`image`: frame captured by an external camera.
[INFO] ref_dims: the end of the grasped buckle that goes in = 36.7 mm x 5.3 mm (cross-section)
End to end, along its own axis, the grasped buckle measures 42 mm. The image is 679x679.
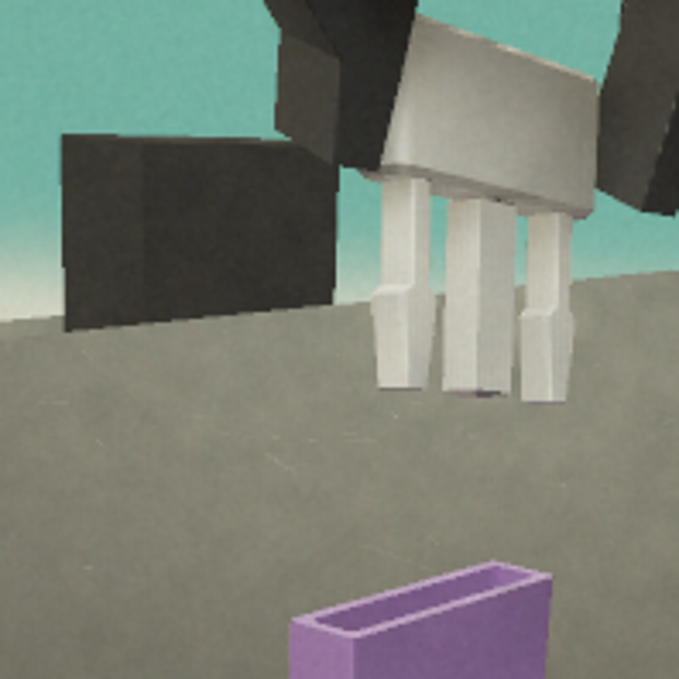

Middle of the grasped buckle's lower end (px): [477, 395]
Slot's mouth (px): [429, 596]
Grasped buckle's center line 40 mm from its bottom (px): [486, 65]
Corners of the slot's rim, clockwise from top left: [308, 620], [496, 565], [537, 575], [352, 632]
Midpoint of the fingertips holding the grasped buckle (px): [484, 175]
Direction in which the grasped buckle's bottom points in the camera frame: [-0.02, 0.99, 0.15]
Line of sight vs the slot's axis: 74°
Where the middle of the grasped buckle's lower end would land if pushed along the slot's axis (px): [465, 571]

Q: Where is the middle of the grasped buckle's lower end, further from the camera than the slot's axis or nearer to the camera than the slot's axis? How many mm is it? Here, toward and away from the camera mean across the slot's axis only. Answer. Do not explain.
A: Further, 13 mm

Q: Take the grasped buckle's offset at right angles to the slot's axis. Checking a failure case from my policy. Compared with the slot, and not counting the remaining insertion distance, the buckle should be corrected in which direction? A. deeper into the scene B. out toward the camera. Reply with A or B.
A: B

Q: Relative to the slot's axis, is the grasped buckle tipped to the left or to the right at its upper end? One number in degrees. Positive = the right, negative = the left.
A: -2

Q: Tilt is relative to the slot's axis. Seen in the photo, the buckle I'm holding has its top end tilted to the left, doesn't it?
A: Yes

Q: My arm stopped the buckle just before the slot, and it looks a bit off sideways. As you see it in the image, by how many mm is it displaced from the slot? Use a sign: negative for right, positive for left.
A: -4 mm

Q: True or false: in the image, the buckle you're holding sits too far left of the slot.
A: False

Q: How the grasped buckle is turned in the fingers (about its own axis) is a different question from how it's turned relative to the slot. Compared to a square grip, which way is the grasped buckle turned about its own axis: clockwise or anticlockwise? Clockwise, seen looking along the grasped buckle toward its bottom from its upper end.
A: Anticlockwise

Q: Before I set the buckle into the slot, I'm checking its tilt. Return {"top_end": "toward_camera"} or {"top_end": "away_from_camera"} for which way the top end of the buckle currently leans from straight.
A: {"top_end": "away_from_camera"}

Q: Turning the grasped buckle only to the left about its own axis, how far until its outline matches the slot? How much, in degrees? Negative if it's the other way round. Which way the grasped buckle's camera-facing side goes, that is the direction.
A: -2
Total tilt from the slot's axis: 12°
